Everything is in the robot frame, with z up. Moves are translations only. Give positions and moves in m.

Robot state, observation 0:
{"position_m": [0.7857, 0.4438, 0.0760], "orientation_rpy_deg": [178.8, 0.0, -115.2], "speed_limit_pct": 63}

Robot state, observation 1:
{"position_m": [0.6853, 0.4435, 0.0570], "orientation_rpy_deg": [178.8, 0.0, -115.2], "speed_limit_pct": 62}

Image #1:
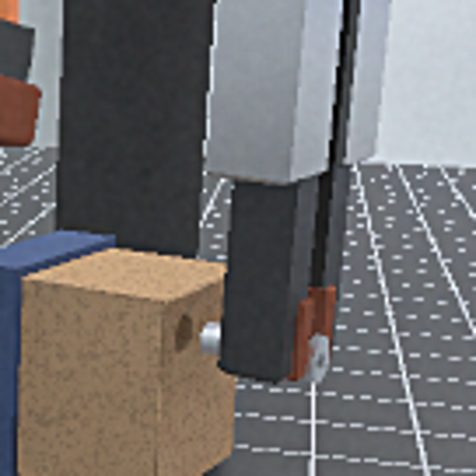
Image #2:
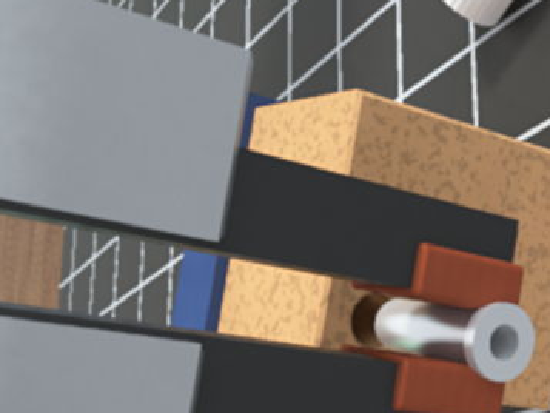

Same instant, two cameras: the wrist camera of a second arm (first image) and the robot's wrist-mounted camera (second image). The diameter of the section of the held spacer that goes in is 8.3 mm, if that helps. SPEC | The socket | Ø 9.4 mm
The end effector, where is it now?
[0.6853, 0.4435, 0.0570]
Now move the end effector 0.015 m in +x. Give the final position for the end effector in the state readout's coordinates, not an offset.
[0.7003, 0.4435, 0.0570]
